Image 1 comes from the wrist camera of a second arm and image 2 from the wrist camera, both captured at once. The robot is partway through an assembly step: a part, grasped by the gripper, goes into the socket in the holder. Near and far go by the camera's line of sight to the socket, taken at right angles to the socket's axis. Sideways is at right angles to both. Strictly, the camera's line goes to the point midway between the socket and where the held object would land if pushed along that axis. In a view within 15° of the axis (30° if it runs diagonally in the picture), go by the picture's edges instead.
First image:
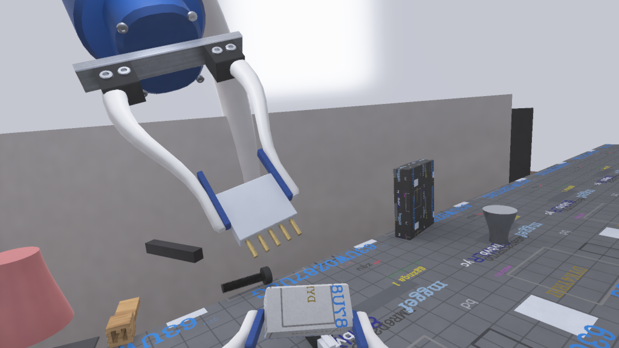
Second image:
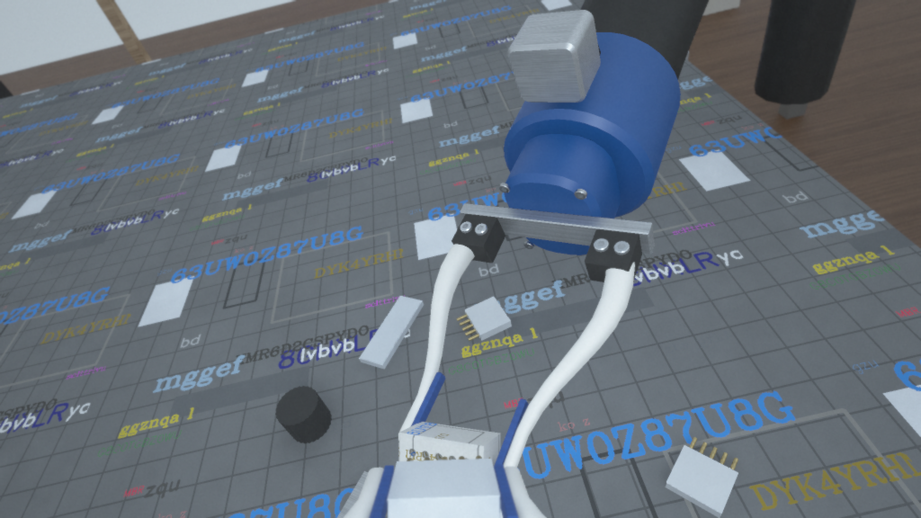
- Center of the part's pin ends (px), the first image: (278, 245)
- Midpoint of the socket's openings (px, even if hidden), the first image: (305, 288)
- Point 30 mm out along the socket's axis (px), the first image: (300, 220)
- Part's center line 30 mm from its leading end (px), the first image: (244, 189)
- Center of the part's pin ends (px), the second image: (444, 459)
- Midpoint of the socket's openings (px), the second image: (438, 457)
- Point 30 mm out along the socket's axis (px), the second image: (387, 491)
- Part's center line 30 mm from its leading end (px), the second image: (444, 508)
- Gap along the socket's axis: 16 mm
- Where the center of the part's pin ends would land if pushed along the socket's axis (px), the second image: (467, 444)
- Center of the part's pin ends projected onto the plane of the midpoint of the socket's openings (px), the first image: (280, 285)
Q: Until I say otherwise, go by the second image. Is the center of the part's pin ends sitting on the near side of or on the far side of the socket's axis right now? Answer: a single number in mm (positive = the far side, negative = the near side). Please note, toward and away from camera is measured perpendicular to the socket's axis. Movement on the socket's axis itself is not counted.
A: -12
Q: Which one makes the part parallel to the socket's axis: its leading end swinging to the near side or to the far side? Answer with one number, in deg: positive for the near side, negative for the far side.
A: +22
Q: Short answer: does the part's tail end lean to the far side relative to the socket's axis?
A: No
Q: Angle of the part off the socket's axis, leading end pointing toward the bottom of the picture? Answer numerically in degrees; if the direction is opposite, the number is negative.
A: -17
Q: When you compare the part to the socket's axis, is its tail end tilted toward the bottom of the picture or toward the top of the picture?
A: Down
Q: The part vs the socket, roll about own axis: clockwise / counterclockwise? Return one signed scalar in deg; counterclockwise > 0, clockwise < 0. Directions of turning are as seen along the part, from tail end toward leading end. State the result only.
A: +1
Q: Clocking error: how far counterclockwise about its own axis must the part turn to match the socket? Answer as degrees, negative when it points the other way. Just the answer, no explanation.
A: -1
